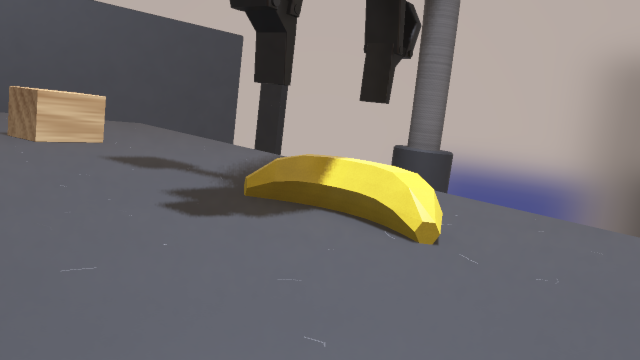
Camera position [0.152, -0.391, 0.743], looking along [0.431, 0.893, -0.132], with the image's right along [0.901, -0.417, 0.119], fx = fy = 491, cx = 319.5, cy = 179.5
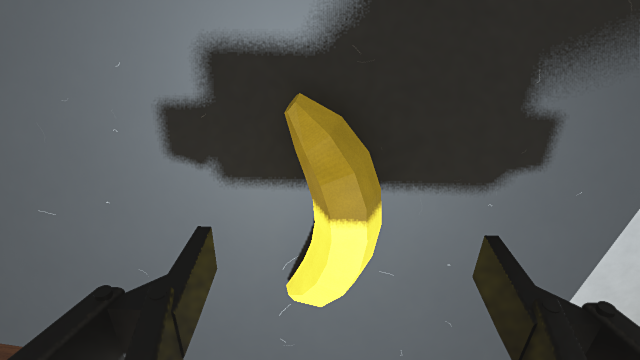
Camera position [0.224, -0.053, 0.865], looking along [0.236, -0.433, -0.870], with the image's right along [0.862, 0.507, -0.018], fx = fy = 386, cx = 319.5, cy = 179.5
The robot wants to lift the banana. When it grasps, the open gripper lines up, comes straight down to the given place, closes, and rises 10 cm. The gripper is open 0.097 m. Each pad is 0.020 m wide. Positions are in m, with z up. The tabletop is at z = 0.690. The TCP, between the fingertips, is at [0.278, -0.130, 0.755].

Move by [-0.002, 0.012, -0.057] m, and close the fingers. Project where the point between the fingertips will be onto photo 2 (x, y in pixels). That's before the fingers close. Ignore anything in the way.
[352, 156]

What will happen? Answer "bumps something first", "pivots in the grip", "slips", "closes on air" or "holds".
holds

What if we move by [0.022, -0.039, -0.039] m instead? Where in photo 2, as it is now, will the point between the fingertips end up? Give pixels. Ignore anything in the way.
[339, 270]

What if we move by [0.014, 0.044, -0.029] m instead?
[434, 144]

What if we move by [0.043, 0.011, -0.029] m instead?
[437, 231]

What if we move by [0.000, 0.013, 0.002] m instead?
[366, 231]
